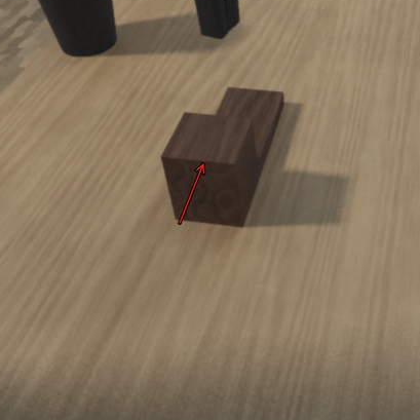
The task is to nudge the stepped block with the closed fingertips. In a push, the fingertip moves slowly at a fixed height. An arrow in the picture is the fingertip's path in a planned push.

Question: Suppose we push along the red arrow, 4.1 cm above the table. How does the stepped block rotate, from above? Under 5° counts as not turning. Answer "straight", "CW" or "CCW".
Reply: straight
